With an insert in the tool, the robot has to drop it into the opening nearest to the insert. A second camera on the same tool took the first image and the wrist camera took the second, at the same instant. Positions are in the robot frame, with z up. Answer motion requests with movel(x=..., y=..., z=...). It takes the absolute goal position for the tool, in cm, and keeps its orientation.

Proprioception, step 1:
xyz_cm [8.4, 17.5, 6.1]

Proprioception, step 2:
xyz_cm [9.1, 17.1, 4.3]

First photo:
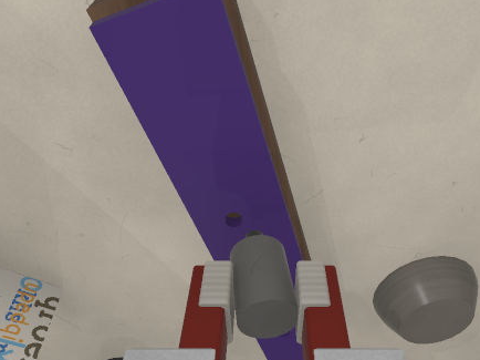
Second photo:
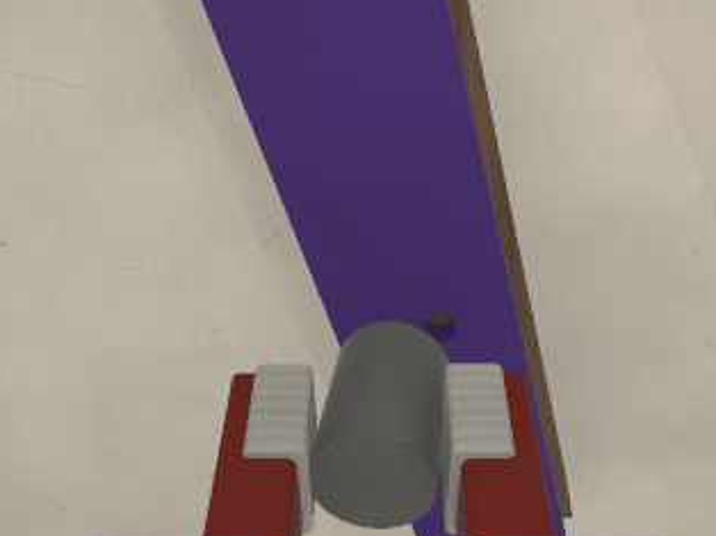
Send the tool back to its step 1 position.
movel(x=8.4, y=17.5, z=6.1)
